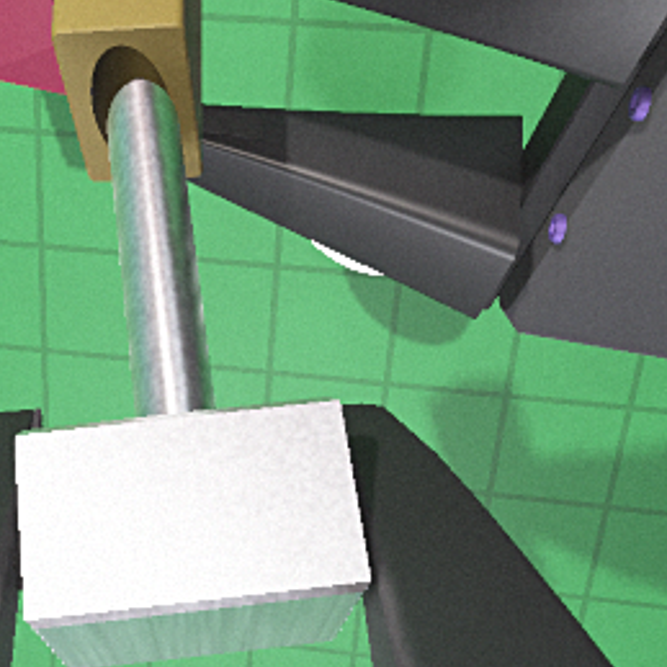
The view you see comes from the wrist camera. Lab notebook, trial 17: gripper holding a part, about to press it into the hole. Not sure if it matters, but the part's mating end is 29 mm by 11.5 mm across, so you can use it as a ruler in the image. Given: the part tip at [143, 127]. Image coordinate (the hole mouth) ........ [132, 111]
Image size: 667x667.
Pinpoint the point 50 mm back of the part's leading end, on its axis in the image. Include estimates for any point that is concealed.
[177, 425]

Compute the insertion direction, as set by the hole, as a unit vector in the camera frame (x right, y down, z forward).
[0.01, -0.87, 0.49]

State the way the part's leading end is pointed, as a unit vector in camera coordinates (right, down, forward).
[-0.11, -0.91, 0.40]

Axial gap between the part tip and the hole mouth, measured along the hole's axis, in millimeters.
1.8 mm

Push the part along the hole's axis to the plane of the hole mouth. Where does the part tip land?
[143, 118]

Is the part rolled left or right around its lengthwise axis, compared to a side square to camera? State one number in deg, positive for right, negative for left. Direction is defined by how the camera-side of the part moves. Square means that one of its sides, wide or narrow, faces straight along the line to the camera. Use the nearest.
0

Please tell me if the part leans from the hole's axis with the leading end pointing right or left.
Left

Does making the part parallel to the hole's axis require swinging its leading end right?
Yes

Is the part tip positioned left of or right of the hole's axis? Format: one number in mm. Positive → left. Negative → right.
-1.8

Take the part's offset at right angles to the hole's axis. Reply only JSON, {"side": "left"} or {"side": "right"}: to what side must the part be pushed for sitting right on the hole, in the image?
{"side": "left"}

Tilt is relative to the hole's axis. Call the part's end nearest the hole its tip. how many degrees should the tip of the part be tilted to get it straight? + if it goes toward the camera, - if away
-5°

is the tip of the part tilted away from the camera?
no

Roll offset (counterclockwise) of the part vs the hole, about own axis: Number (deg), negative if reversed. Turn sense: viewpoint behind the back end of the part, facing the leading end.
-4

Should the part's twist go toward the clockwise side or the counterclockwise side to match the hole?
counterclockwise
